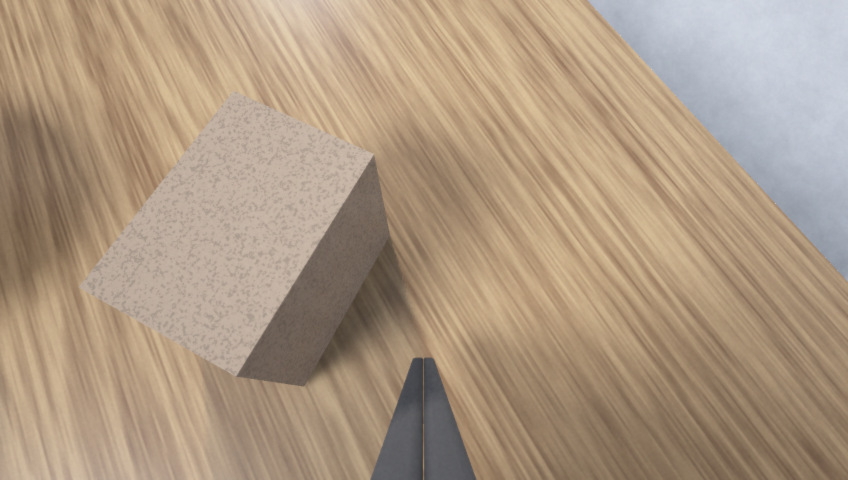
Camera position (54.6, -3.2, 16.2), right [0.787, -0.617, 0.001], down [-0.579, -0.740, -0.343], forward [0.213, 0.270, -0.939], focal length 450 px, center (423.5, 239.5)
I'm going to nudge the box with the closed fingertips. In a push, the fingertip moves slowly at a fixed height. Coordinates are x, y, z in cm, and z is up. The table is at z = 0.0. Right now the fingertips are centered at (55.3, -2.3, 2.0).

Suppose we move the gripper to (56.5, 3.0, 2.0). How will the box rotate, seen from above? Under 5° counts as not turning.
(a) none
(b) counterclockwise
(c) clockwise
b

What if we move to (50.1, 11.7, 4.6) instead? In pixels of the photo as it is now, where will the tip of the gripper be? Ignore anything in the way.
(13, 100)
